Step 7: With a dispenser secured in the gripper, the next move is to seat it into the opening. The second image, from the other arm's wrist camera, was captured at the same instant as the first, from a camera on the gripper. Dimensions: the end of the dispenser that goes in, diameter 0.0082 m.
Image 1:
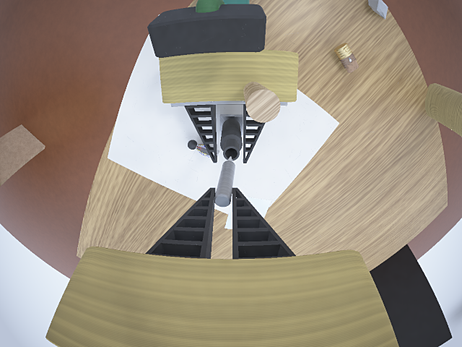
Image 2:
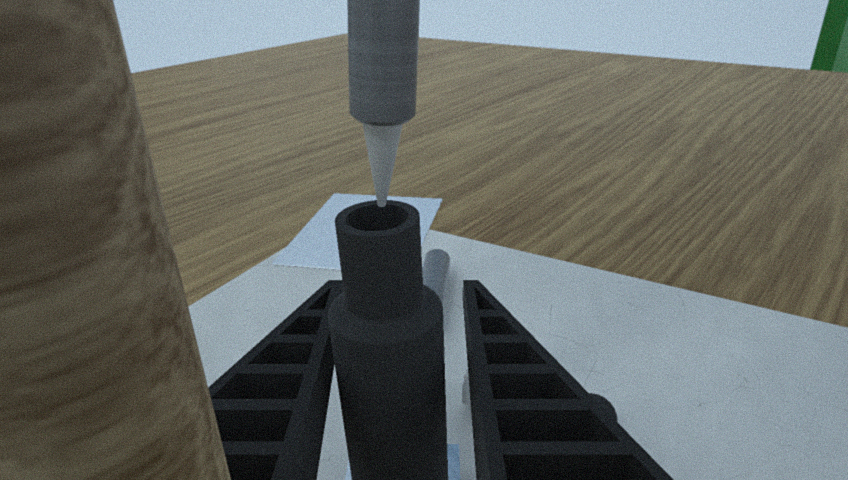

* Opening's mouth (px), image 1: [231, 153]
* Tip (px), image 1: [230, 157]
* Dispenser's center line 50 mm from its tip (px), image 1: [225, 184]
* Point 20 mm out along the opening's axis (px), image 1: [231, 163]
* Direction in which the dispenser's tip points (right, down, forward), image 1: [0.09, -0.53, 0.84]
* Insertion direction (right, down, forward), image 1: [0.00, -0.54, 0.84]
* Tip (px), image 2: [381, 205]
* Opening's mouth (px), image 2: [377, 217]
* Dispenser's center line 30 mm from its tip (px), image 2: [383, 56]
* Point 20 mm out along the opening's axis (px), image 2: [368, 120]
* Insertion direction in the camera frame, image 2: [0.04, 0.88, 0.47]
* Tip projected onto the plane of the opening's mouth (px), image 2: [382, 210]
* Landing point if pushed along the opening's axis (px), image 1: [230, 156]
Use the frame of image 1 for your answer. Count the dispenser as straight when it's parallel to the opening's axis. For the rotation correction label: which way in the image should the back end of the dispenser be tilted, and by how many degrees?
Right, 4.9°
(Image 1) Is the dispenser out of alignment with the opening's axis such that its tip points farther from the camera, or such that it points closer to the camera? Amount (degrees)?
Farther, 0.6°
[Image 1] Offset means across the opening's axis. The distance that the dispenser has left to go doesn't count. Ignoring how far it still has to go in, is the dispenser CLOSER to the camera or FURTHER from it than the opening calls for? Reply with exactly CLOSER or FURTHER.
FURTHER
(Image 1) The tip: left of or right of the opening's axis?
Left
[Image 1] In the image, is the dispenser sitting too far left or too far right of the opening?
Left
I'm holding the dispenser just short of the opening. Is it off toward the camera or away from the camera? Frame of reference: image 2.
It's off away from the camera.
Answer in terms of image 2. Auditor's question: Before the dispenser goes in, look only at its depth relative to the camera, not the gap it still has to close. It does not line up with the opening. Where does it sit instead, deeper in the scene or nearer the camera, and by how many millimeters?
Deeper in the scene, 3.2 mm
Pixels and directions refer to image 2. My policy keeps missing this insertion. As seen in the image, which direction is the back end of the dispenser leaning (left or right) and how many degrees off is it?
Right, 4.8 degrees
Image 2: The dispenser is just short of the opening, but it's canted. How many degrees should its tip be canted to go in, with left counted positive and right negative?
-4.8°
